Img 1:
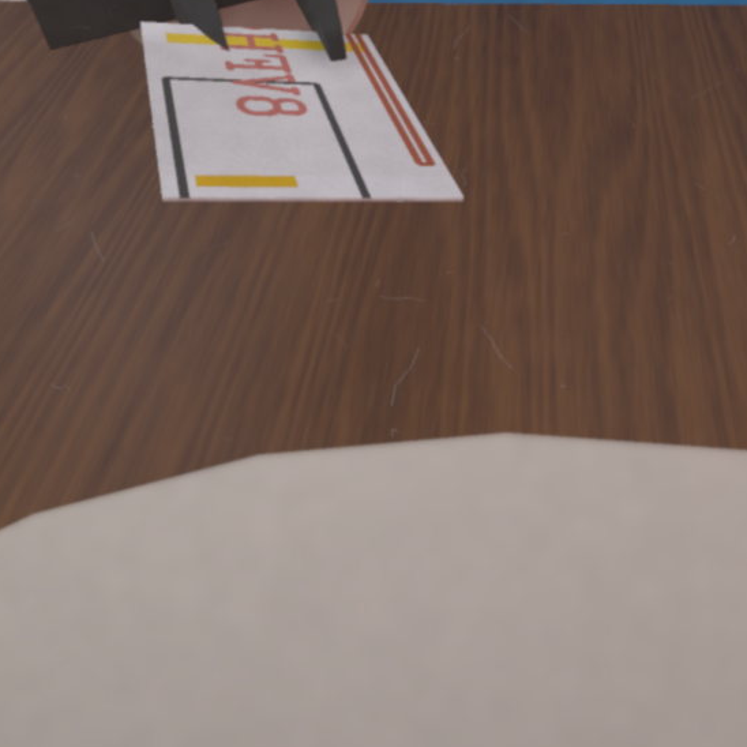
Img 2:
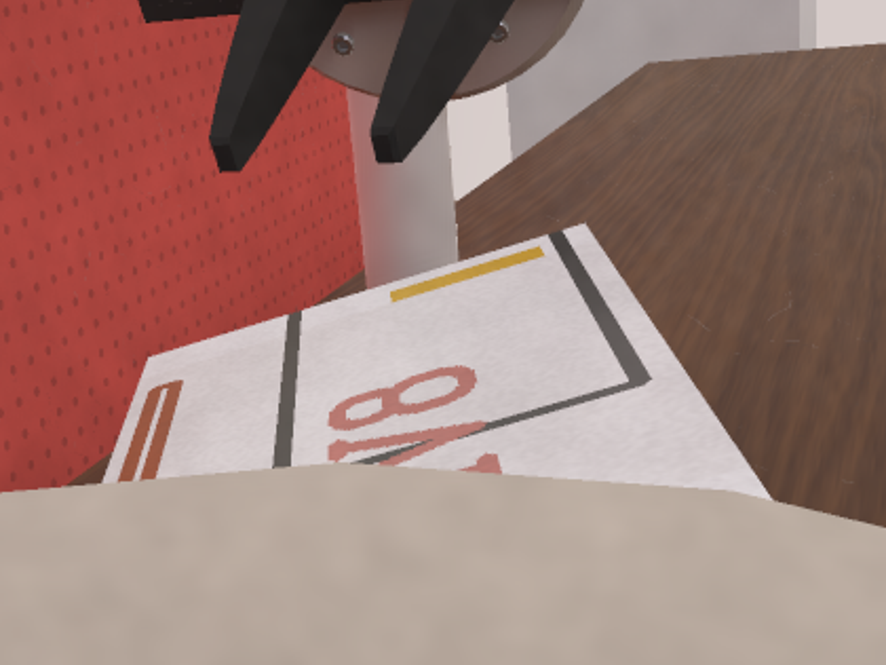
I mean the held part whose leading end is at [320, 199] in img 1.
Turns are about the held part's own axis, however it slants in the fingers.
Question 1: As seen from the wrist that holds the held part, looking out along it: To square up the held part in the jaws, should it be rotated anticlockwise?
No

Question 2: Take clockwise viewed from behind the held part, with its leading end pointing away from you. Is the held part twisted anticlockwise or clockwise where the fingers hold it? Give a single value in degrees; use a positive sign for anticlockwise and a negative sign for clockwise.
17
